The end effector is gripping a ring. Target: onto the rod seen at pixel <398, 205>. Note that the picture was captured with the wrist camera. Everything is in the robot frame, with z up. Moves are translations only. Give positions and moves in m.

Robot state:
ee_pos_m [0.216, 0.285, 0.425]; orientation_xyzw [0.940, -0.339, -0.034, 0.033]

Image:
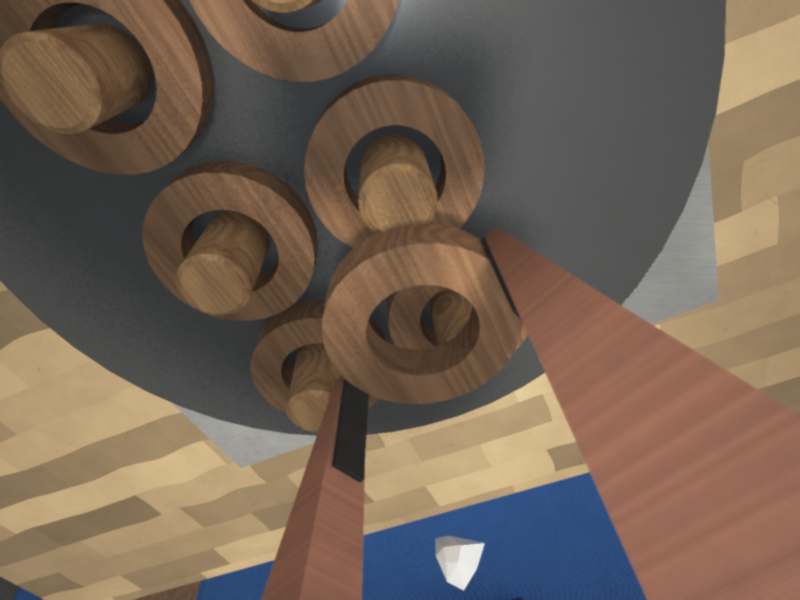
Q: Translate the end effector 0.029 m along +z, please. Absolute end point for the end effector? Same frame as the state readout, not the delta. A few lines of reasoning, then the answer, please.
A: Now at [0.216, 0.285, 0.425]
Move by [0.000, 0.000, 0.029]
x: 0.216 + 0.000 = 0.216
y: 0.285 + 0.000 = 0.285
z: 0.425 + 0.029 = 0.454
Final answer: [0.216, 0.285, 0.454]
